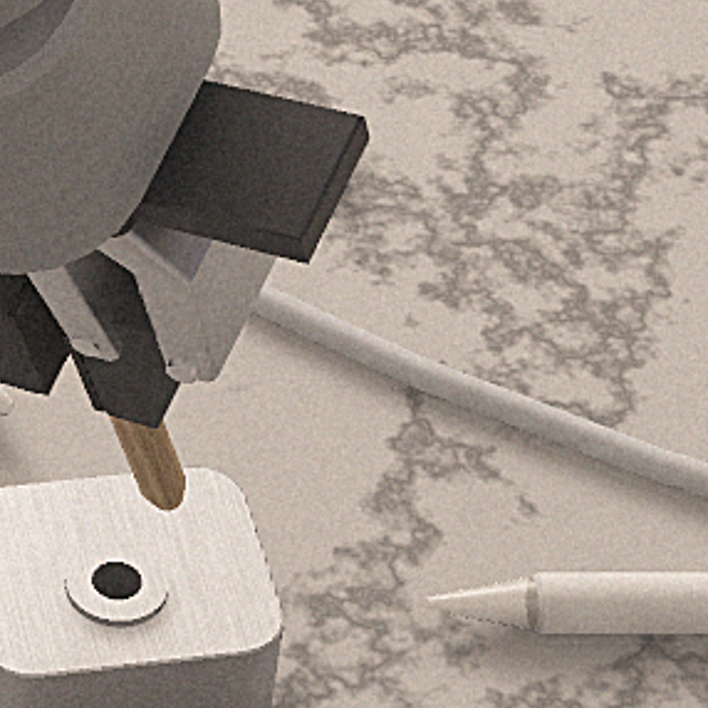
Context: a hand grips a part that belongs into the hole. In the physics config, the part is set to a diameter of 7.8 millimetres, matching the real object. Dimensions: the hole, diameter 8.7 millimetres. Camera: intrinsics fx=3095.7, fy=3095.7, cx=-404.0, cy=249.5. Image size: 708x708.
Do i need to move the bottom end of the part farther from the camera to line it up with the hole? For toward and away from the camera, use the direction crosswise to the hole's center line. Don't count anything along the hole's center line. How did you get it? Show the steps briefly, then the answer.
Leading end at x=168, y=497, hole at x=116, y=580
Gap along the axis ≈ 25.7 mm
Pushed straight in, it lands at x=158, y=596
Its miss has a component of 11.3 px closer to the camera
Scale that way ≈ 4.45 px/mm
Offset = 11.3 / 4.45 = 2.5 mm
So: Yes

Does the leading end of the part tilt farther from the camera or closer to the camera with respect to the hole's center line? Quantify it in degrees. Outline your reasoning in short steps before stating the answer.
Leading end at x=168, y=497
20 mm back along its center line: x=143, y=436
If it were straight, that would be at x=176, y=415
The difference has a component of 19.7 px closer to the camera
At about 4.52 px/mm, that's 19.7 / 4.52 = 4.4 mm
Its rear end leans asin(4.4 / 20) = 13° that way, so its leading end points farther from the camera
So: Farther, 13°

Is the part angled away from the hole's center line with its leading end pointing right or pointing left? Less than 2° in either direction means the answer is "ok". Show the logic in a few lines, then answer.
Leading end at x=168, y=497
20 mm back along its center line: x=143, y=436
If it were straight, that would be at x=176, y=415
The difference has a component of 30.8 px left
At about 6.28 px/mm, that's 30.8 / 6.28 = 4.9 mm
Its rear end leans asin(4.9 / 20) = 14° that way, so its leading end points right
So: Right

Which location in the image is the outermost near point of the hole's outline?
x=114, y=599

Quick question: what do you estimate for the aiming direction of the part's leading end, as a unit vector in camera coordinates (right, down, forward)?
[0.34, 0.55, 0.76]
